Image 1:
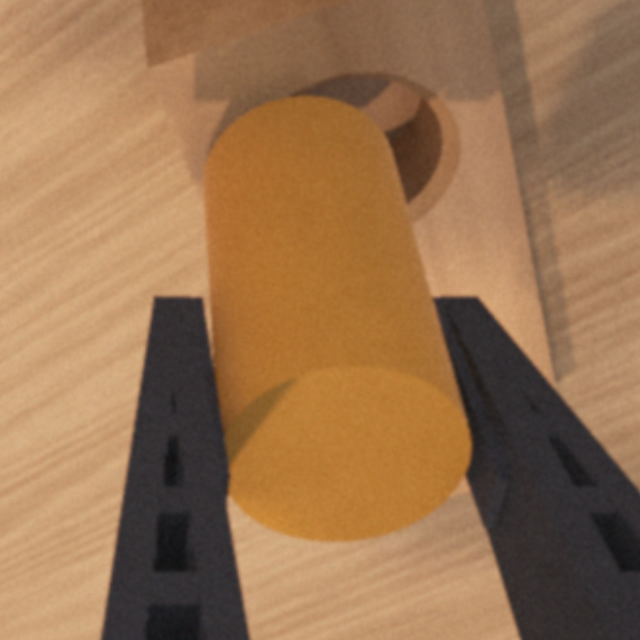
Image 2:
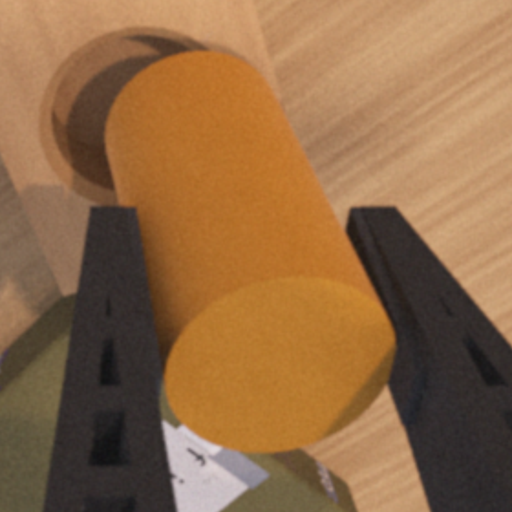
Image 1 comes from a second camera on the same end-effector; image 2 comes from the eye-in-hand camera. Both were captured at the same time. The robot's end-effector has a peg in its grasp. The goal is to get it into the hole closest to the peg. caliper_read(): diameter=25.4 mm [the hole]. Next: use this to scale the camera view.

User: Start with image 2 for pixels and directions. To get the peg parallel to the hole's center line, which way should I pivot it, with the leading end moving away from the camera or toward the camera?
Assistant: away
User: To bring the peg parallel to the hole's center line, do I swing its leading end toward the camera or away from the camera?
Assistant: away
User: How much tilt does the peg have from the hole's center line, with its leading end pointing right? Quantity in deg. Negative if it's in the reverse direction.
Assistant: -1
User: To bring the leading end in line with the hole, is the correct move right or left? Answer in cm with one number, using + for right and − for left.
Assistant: -0.71
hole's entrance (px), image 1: (349, 165)
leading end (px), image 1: (297, 180)
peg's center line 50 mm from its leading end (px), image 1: (341, 442)
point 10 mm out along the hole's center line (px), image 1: (362, 212)
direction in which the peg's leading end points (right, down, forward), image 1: [0.05, -0.64, 0.76]
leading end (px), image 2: (192, 130)
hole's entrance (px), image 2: (138, 121)
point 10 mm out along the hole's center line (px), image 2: (145, 151)
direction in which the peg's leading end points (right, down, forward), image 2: [-0.05, -0.58, 0.81]
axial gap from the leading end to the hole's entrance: 0.32 cm
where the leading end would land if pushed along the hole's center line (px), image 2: (189, 121)
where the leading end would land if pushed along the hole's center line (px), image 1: (294, 165)
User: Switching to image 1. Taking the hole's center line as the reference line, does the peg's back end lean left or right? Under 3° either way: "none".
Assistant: none
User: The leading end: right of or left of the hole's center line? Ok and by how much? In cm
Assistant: left, 0.70 cm
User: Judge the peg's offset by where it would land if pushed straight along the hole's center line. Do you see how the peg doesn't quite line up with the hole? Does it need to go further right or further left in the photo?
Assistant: It needs to go further right.
